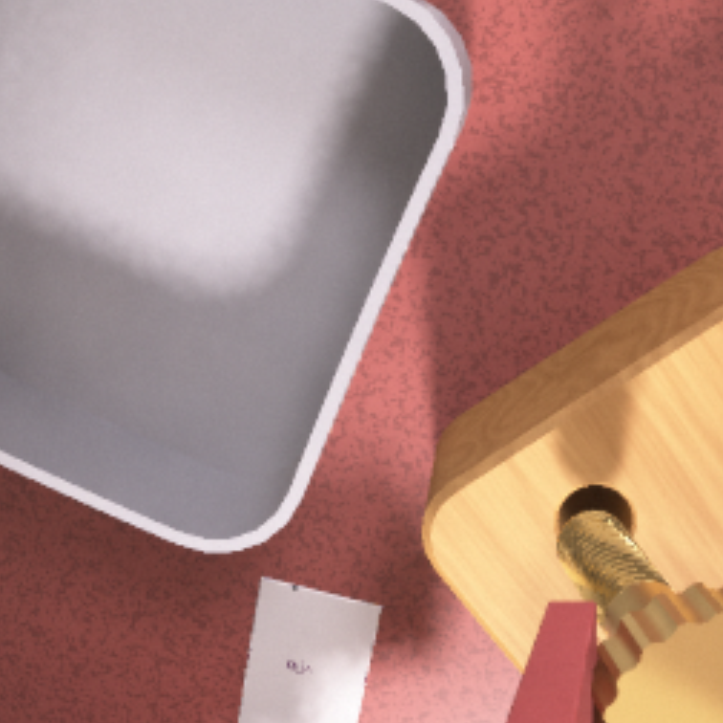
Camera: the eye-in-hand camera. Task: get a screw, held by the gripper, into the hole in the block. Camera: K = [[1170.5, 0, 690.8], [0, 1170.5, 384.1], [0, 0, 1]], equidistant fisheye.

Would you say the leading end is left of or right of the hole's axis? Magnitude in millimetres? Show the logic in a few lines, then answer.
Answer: Leading end at (590, 542), hole at (595, 521)
Gap along the axis ≈ 8.3 mm
Pushed straight in, it lands at (587, 521)
Its miss has a component of 8.1 px left
Scale that way ≈ 5.89 px/mm
Offset = 8.1 / 5.89 = 1.4 mm
Answer: left, 1.4 mm
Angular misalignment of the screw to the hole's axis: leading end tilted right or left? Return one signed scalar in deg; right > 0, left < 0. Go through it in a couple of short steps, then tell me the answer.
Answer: Leading end at (590, 542)
50 mm back along its center line: (700, 697)
If it were straight, that would be at (614, 712)
The difference has a component of 87.7 px right
At about 7.97 px/mm, that's 87.7 / 7.97 = 11.0 mm
Its back end leans asin(11.0 / 50) = 13° that way, so its leading end points left
Answer: -13
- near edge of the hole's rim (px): (590, 486)
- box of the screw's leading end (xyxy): [555, 509, 623, 574]
